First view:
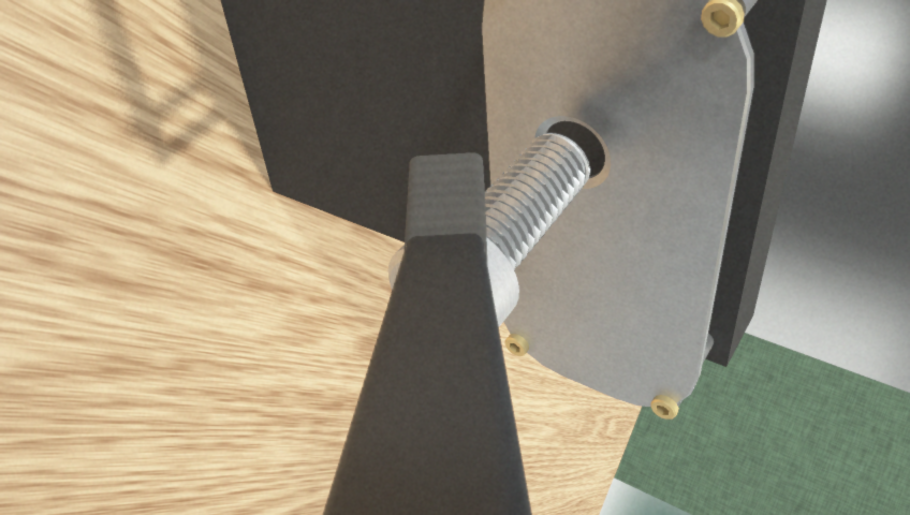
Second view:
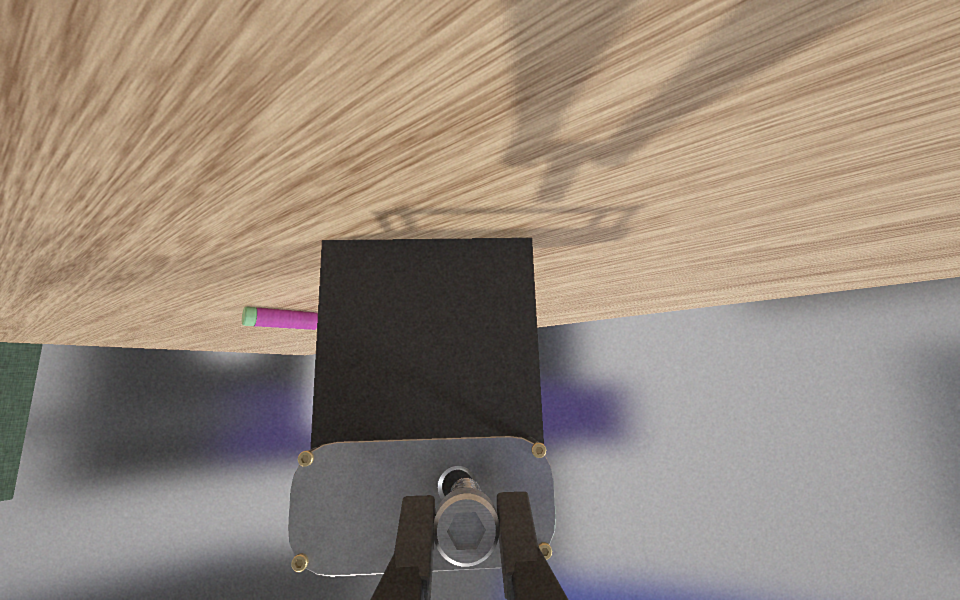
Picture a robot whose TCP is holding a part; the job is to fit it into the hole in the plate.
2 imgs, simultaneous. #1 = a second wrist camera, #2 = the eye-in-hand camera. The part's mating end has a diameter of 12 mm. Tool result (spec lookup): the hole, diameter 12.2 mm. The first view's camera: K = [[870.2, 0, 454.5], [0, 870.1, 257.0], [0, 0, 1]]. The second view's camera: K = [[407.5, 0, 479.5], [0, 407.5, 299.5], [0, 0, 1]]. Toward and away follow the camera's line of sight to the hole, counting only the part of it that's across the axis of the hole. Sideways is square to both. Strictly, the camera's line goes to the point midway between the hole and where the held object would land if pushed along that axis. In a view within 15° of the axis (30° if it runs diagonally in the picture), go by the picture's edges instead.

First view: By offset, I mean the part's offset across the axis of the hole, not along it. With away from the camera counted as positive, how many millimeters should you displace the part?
3.2 mm

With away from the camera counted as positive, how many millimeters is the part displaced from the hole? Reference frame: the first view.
-3.2 mm
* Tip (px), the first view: (560, 161)
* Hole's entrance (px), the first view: (571, 153)
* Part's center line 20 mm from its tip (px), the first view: (500, 229)
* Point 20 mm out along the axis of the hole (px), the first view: (516, 217)
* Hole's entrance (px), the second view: (457, 486)
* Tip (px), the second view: (465, 494)
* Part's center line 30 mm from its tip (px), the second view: (466, 520)
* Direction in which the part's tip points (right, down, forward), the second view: [-0.04, 0.21, 0.98]
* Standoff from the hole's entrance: 6.7 mm
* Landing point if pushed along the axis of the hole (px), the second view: (465, 489)
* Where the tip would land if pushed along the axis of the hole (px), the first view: (578, 140)

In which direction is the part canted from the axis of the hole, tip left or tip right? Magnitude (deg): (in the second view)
0 degrees

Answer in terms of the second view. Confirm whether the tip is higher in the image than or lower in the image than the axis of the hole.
Lower

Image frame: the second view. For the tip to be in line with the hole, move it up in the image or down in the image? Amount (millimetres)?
Up, 1.1 mm
